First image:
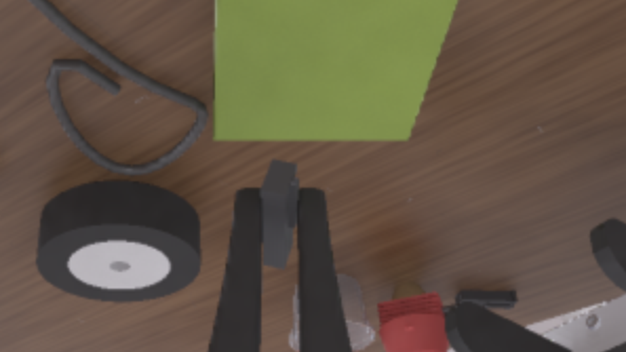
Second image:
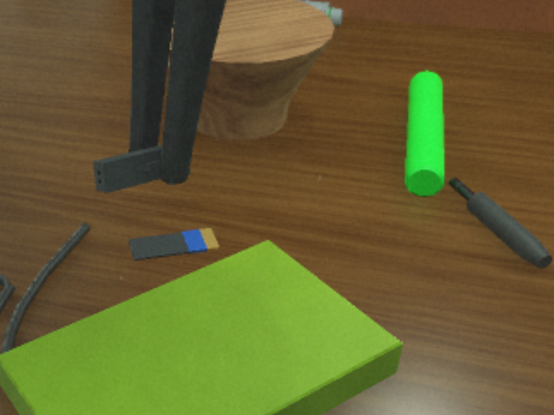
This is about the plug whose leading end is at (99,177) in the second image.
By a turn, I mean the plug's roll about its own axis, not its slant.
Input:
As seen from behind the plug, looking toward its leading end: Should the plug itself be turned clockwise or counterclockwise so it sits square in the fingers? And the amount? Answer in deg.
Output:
Counterclockwise, 15°

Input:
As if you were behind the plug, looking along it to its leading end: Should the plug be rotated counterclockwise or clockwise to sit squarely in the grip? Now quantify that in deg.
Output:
Counterclockwise, 15°

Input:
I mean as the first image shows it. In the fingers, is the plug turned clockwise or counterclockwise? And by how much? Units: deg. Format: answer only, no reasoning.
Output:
Clockwise, 15°
